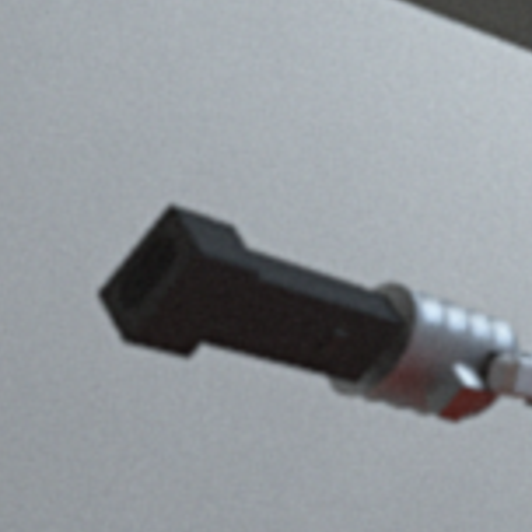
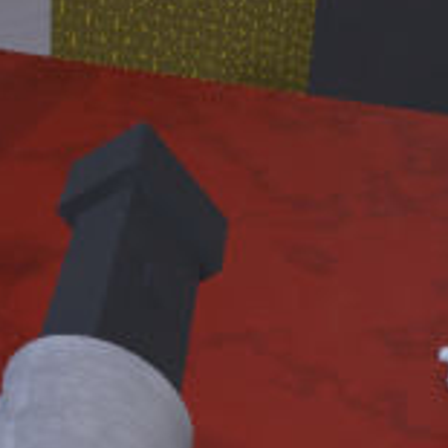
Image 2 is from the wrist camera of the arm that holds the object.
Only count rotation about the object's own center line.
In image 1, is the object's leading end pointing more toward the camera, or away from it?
toward
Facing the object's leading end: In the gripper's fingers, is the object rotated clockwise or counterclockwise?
clockwise
